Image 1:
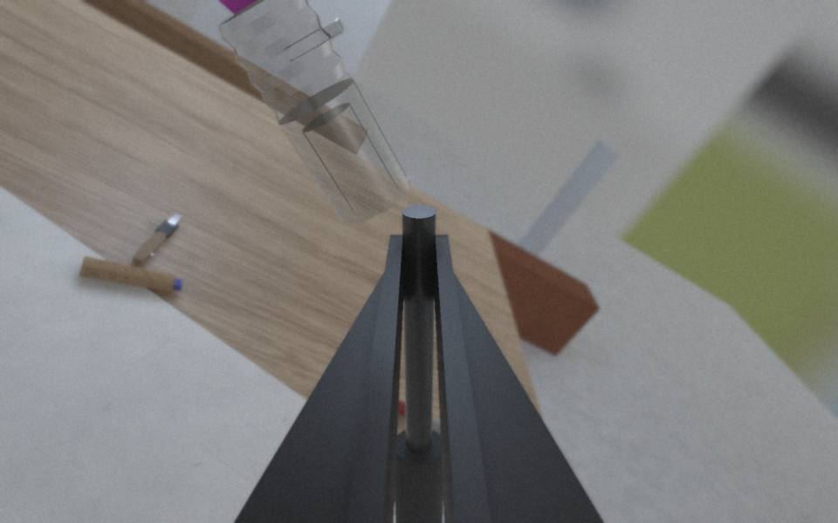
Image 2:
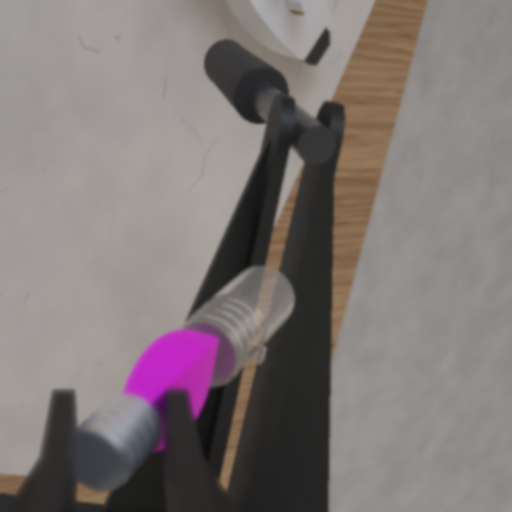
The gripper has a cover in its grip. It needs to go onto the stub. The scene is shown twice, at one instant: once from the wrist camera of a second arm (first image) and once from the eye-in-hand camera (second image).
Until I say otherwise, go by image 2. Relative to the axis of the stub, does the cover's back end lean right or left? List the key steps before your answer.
Leading end at (263, 296)
50 mm back along its center line: (139, 417)
If it were straight, that would be at (324, 435)
The difference has a component of 179.9 px left
At about 7.94 px/mm, that's 179.9 / 7.94 = 22.7 mm
Its back end leans asin(22.7 / 50) = 27° that way, so its leading end points right
Answer: left

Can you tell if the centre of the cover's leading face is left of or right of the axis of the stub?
left

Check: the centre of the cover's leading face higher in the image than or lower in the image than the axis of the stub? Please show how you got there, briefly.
Leading end at (263, 296), stub at (316, 145)
Gap along the axis ≈ 12.0 mm
Pushed straight on, it lands at (253, 275)
Its miss has a component of 129.9 px down in the image
Scale that way ≈ 5.59 px/mm
Offset = 129.9 / 5.59 = 23.2 mm
Answer: lower
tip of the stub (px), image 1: (419, 211)
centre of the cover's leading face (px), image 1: (375, 200)
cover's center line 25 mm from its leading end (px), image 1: (271, 28)
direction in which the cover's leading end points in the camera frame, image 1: [0.45, 0.75, 0.48]
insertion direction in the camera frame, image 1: [0.00, 0.88, 0.48]
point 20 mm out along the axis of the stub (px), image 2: (343, 169)
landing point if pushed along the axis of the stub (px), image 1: (378, 273)

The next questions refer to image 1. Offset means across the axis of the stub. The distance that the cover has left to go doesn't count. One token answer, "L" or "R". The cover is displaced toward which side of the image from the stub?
L

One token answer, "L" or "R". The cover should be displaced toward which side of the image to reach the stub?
R

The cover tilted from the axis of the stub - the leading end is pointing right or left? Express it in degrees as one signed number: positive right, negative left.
27
